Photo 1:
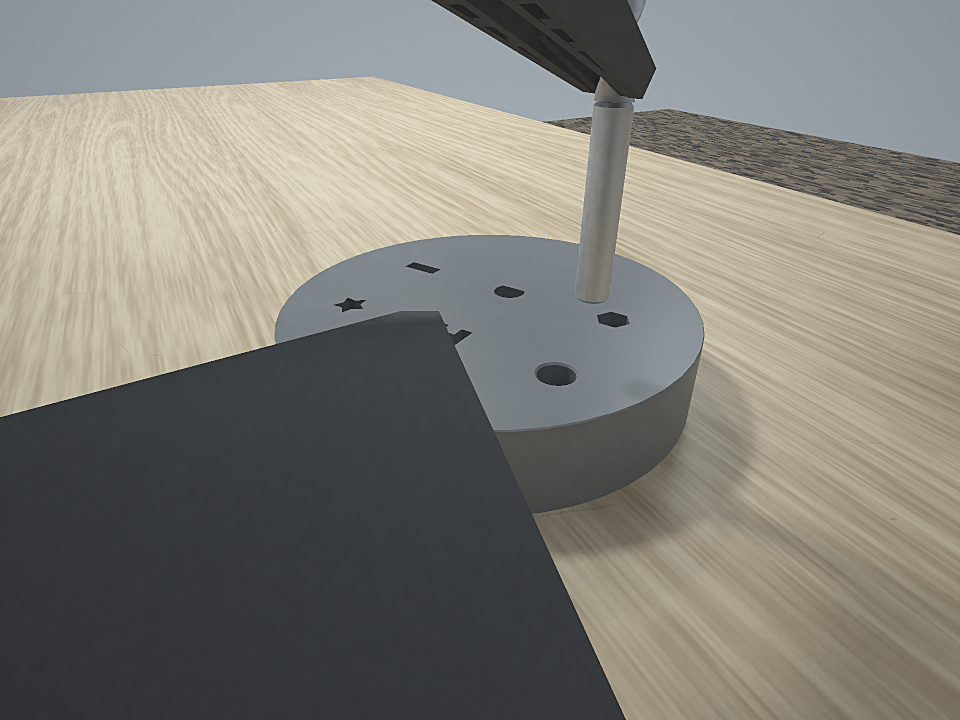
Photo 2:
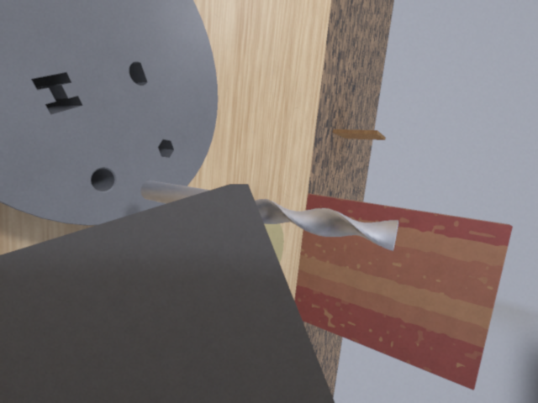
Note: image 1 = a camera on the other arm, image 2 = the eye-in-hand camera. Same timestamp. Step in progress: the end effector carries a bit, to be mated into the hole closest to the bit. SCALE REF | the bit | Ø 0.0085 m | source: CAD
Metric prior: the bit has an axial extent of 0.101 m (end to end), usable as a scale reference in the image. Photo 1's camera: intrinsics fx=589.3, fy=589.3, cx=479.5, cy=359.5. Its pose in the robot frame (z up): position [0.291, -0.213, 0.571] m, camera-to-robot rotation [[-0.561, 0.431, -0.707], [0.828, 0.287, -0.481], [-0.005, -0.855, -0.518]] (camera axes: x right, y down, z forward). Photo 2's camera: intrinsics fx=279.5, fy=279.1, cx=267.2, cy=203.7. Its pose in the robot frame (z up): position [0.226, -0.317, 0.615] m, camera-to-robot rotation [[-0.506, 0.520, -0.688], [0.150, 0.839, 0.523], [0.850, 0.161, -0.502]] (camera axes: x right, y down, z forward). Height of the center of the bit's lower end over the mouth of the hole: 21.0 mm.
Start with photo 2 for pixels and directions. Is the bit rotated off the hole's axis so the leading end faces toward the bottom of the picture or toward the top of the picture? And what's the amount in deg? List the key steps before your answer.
Leading end at [148, 189]
50 mm back along its center line: [240, 206]
If it were straight, that would be at [238, 209]
The difference has a component of 2.6 px toward the top of the picture
At about 2.82 px/mm, that's 2.6 / 2.82 = 0.9 mm
Its back end leans asin(0.9 / 50) = 1° that way, so its leading end points toward the bottom of the picture
Answer: 1 deg down

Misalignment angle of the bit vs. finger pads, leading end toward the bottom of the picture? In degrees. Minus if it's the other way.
0

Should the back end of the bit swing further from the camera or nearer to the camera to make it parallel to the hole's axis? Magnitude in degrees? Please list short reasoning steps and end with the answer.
If it were straight, the bit would be seen about 37° from end-on
It's seen about 38° from end-on
Its back end leans 38 - 37 = 1° further from the camera, so its leading end points nearer to the camera
Answer: 1 deg nearer

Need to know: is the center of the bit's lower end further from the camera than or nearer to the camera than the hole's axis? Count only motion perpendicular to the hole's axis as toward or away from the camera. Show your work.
Photo 2: leading end at [148, 189], hole at [103, 180]
Photo 1: leading end at [591, 298], hole at [556, 373]
Let g be the gap along the axis, d the offset away from photo 2's camera, and s the offset downward in photo 2
s ≈ 0.1 mm
In photo 2 it looks 17.2 mm out along the axis: 0.49 g + 0.87 d = 17.2
In photo 1 it looks 19.5 mm out along the axis: 0.85 g + 0.22 d - 0.49 s = 19.5
Solving: g = 20.9 mm, d = 8.0 mm
Answer: Further

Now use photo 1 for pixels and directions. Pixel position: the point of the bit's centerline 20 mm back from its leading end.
[600, 219]

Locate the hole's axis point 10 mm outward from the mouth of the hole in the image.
[558, 340]

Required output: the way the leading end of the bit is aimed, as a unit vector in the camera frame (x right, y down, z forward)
[-0.01, 0.87, 0.50]

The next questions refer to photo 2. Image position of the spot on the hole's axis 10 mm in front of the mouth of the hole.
[116, 182]

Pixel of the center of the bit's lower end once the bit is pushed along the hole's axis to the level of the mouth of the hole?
[120, 183]

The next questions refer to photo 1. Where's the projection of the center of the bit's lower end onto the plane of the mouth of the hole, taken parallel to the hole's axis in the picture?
[584, 369]

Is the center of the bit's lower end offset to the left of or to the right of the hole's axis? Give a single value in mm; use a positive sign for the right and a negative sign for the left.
7.2

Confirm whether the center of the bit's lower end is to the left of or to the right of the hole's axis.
Right
